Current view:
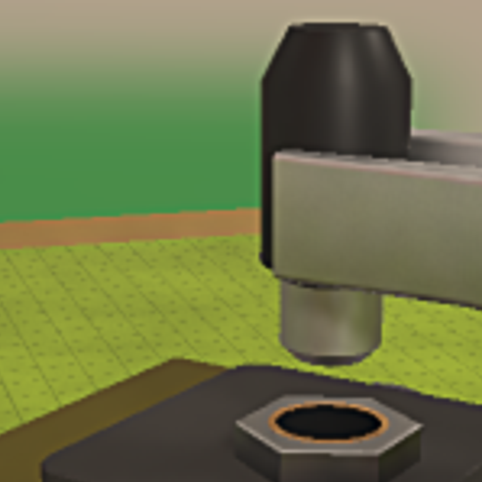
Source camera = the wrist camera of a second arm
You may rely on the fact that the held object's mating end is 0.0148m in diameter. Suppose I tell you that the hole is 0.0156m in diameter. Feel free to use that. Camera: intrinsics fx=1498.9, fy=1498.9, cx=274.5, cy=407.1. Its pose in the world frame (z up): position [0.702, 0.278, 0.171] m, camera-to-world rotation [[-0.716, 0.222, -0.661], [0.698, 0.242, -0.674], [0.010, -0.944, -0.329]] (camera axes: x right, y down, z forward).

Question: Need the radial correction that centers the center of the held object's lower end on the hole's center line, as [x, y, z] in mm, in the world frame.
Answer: [0.0, 0.0, 0.0]
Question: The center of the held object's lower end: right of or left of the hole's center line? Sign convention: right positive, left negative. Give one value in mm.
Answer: 0.0
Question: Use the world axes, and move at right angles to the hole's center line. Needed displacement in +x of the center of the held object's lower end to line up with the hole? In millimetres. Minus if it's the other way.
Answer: 0.0
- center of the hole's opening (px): (328, 422)
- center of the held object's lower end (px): (329, 355)
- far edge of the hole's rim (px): (328, 404)
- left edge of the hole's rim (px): (275, 420)
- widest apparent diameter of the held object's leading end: 71 px
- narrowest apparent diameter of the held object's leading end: 21 px
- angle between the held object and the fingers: 89.9°
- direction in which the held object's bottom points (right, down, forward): [-0.01, 0.94, 0.33]
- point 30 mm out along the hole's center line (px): (333, 221)
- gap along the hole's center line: 10.2 mm
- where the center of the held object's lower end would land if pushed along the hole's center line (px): (328, 422)
